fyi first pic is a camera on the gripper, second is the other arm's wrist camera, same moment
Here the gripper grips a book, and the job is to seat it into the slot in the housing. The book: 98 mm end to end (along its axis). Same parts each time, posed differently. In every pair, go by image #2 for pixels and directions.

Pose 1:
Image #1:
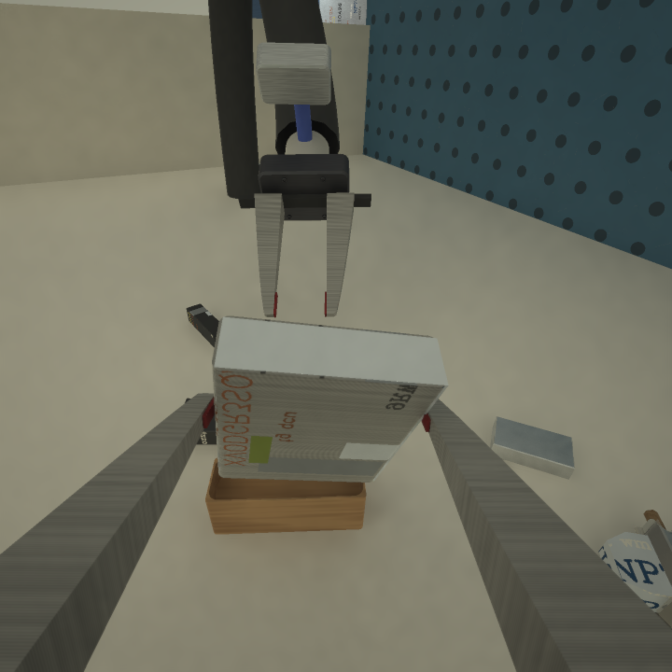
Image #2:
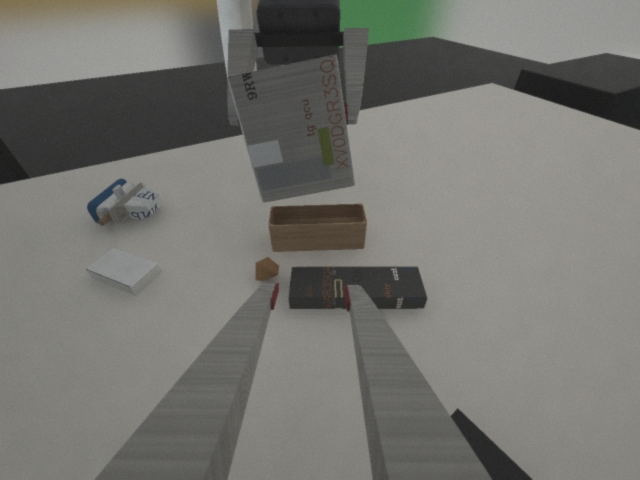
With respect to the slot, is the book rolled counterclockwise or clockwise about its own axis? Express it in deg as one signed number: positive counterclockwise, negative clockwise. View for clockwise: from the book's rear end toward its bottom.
1

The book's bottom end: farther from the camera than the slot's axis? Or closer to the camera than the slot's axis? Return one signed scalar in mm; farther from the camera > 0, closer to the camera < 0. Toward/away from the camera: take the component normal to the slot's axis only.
6

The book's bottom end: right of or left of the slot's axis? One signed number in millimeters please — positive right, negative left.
-7

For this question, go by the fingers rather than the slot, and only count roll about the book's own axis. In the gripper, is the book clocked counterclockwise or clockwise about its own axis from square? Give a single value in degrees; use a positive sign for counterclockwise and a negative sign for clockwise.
2
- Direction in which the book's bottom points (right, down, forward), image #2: [0.18, 0.89, 0.43]
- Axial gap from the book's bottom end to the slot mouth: 22 mm

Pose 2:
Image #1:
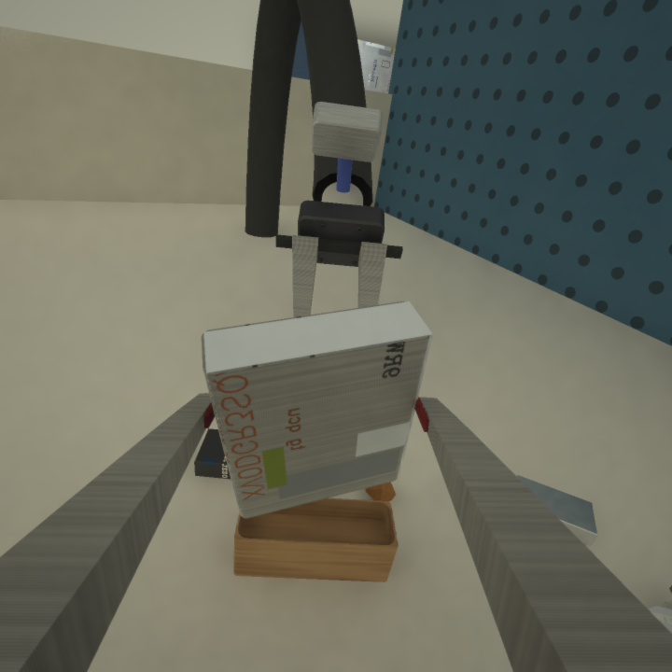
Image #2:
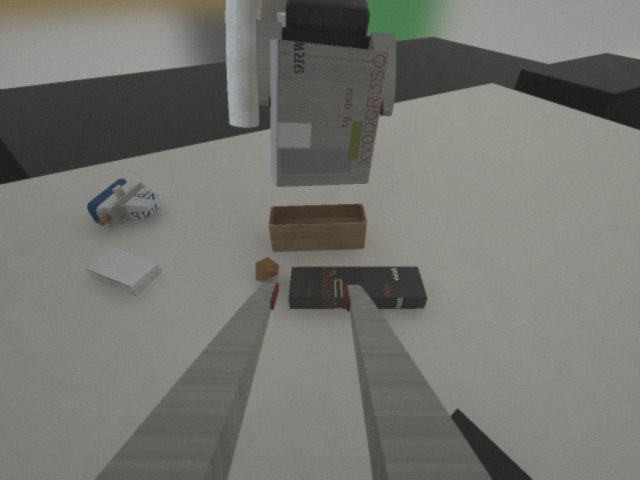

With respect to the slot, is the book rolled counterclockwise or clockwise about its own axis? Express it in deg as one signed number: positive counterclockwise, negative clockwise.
15

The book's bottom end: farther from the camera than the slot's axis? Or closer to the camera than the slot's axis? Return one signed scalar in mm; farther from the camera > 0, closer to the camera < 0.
2

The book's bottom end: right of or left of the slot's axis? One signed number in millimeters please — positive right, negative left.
3

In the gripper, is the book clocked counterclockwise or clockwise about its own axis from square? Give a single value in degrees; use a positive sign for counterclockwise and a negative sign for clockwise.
16
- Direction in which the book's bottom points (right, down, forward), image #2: [-0.09, 0.86, 0.51]
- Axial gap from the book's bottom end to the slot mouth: 35 mm
